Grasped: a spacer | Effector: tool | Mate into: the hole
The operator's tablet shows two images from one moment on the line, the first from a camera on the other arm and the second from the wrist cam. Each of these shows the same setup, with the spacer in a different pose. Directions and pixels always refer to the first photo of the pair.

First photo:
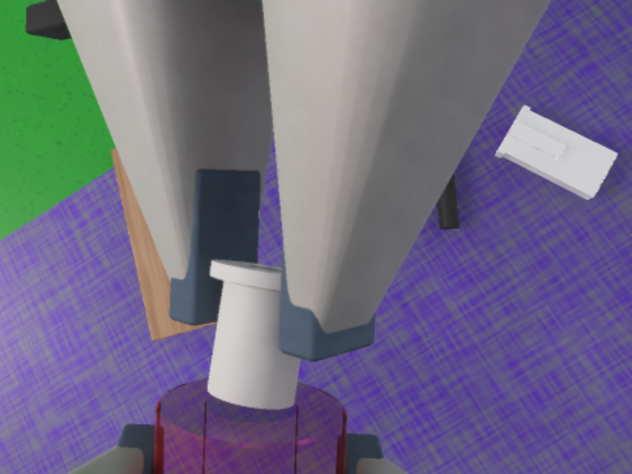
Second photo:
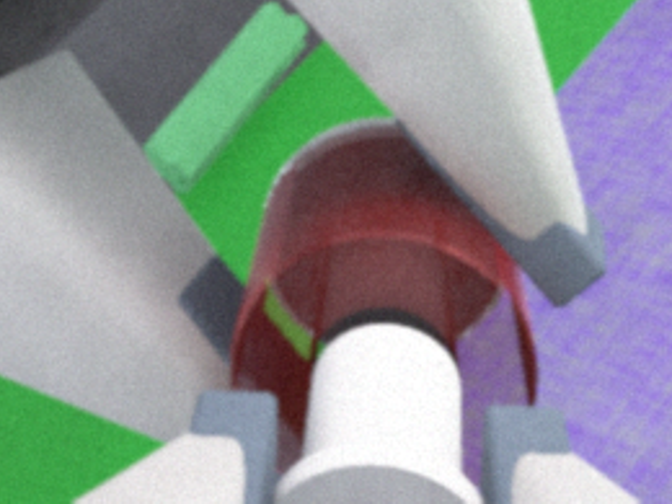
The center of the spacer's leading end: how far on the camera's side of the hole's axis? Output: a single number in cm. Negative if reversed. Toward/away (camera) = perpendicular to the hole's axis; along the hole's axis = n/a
-0.02

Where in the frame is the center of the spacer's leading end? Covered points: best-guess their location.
(250, 395)

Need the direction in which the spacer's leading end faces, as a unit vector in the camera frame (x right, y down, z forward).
[-0.15, 0.98, -0.10]

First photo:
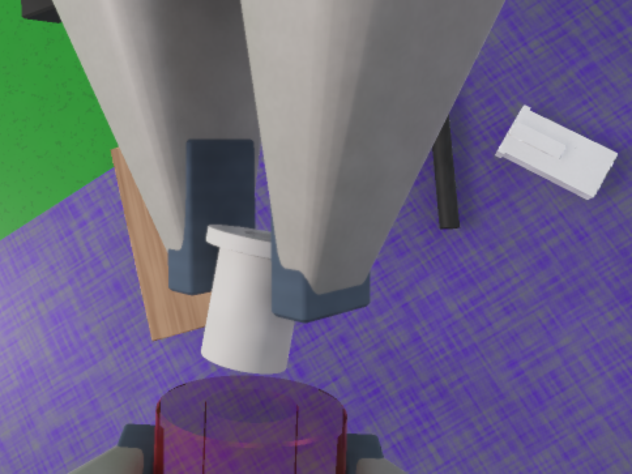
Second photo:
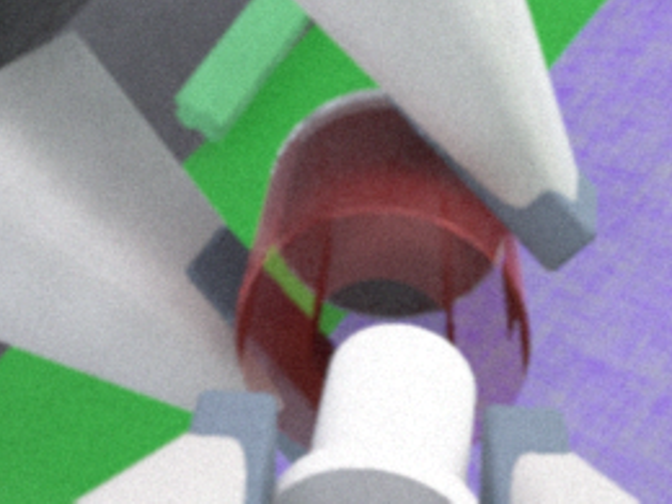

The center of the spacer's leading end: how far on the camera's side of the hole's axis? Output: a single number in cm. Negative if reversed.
-0.13

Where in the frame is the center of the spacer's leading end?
(243, 358)

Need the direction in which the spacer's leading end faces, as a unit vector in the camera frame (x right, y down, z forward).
[-0.18, 0.98, -0.02]

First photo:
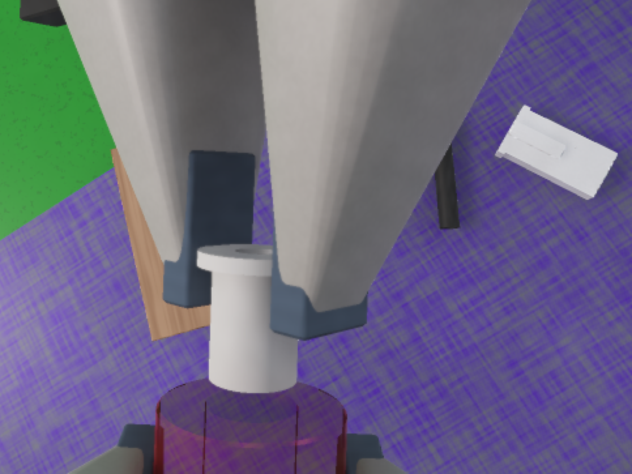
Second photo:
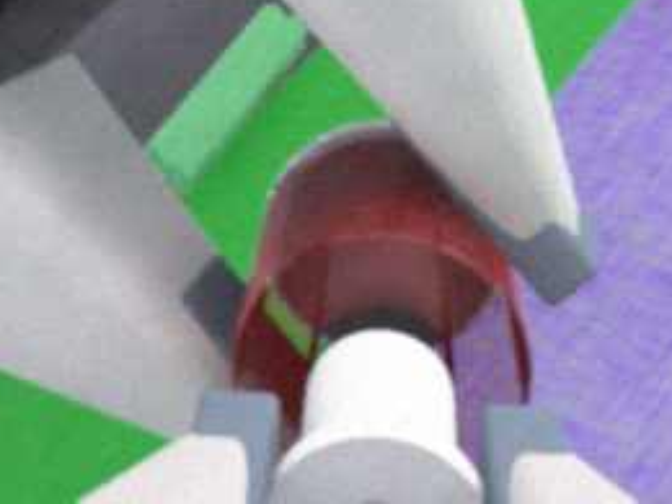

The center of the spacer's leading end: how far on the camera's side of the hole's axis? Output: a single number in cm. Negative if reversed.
0.00

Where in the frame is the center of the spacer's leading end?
(252, 378)

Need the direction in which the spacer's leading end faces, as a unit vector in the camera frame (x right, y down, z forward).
[-0.04, 1.00, -0.01]

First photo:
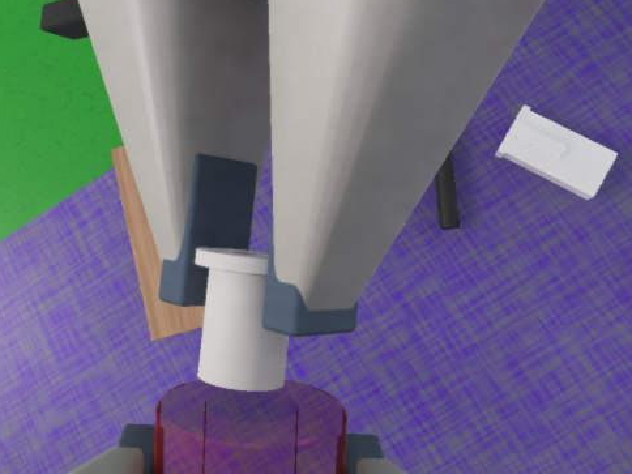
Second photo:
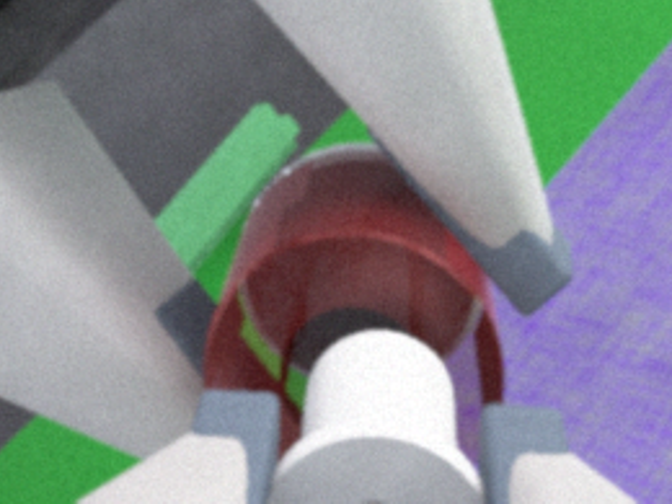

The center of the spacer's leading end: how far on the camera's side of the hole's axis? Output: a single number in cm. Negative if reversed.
-0.17

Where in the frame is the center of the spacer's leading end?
(240, 378)

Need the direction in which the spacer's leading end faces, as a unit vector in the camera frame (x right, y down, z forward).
[-0.10, 0.99, -0.08]

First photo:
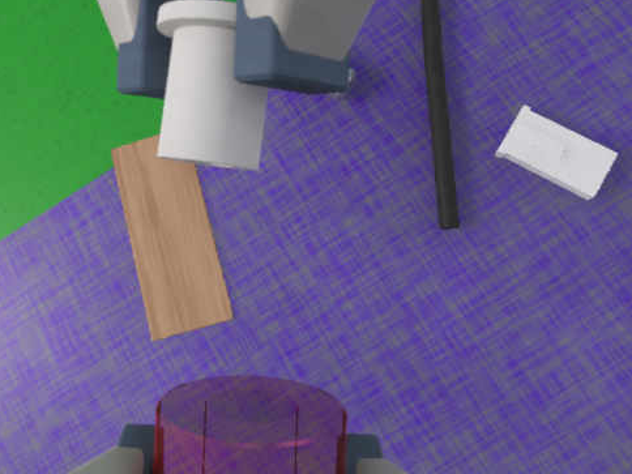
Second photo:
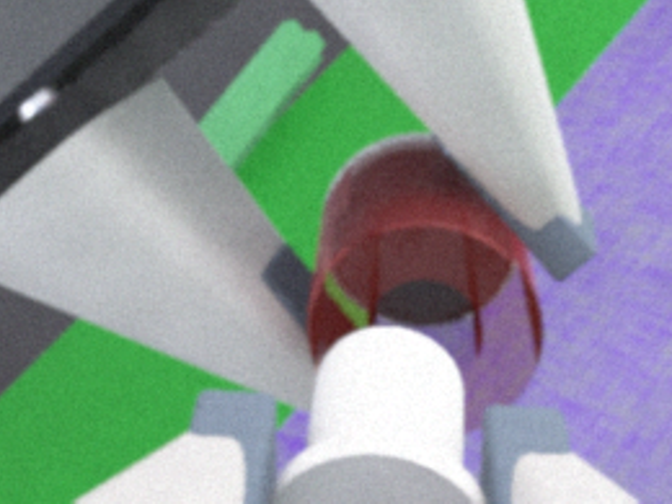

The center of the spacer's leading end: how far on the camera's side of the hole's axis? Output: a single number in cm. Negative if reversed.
1.18

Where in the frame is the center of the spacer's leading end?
(207, 163)

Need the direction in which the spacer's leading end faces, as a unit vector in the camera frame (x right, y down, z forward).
[-0.13, 0.99, -0.05]
